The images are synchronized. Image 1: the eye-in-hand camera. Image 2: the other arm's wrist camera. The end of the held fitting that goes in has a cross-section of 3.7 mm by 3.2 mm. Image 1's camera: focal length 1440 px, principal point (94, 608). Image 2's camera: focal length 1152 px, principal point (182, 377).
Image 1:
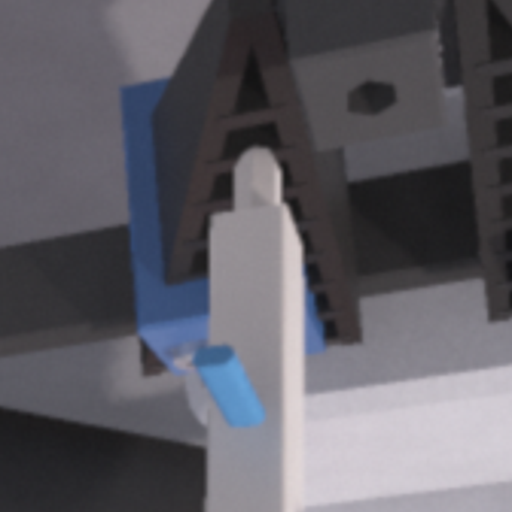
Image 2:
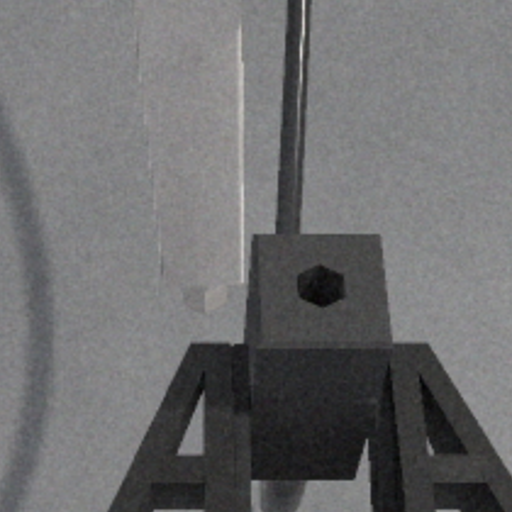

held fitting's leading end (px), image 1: (257, 155)
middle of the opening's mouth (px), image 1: (371, 98)
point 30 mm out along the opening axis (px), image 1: (403, 469)
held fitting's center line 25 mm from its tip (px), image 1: (256, 453)
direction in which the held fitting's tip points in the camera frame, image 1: [0.04, -0.95, 0.32]
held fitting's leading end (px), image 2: (205, 304)
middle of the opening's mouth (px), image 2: (321, 286)
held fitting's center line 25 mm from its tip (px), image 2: (189, 51)
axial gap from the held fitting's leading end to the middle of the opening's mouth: 1 mm
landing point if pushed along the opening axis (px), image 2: (204, 312)
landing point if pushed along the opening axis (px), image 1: (257, 142)
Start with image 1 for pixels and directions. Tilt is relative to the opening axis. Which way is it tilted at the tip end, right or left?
right
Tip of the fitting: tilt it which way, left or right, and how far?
3° to the left
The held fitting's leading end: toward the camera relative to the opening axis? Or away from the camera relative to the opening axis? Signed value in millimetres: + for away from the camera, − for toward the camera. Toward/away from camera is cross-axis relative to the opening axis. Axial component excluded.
+3
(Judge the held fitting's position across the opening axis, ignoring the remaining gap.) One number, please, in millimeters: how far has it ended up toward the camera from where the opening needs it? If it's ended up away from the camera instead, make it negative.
-3 mm
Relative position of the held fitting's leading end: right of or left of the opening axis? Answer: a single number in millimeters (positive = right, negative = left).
-9
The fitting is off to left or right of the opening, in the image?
Left
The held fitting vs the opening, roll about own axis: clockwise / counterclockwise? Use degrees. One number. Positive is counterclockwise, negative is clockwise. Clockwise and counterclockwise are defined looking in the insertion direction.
+2
